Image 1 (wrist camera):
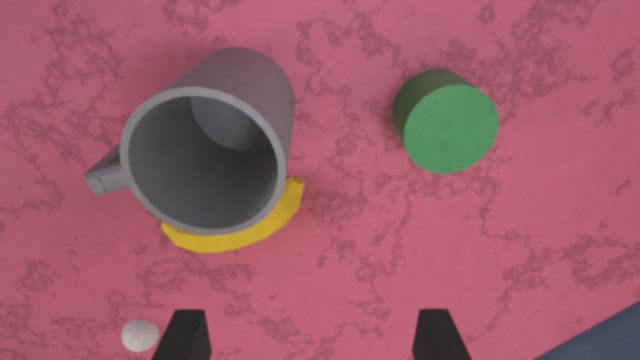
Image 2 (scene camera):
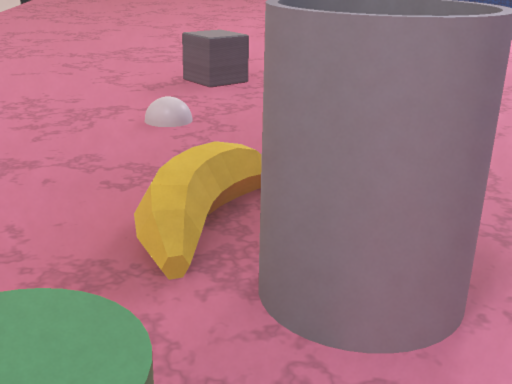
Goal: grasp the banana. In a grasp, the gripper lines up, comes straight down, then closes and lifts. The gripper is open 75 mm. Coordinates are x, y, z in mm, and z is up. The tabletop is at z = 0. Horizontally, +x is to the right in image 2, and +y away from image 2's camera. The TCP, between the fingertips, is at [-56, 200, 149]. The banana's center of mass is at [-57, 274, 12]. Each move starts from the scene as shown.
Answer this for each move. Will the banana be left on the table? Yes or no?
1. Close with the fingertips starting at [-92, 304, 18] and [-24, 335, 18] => Yes
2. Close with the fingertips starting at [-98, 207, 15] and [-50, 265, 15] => Yes
